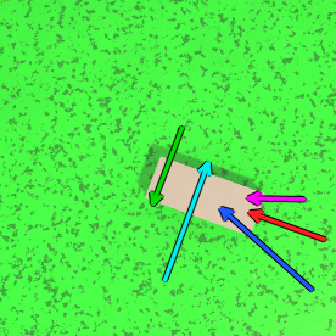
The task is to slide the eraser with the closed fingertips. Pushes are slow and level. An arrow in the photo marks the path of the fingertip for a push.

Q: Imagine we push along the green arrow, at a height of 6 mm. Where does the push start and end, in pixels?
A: From [182, 127] to [153, 203]

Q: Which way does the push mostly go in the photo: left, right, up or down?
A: down

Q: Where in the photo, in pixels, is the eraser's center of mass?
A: [206, 196]

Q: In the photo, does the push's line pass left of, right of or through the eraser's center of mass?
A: Left of it

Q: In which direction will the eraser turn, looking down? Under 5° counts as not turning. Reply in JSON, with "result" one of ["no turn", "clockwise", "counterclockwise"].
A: {"result": "counterclockwise"}
